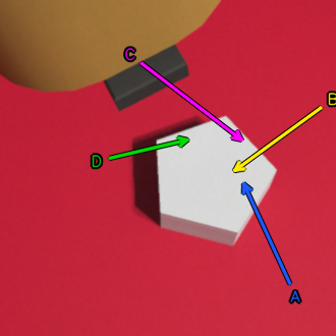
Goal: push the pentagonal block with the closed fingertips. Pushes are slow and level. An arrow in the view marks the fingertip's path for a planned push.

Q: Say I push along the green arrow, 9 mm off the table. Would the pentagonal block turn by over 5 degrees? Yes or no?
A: Yes
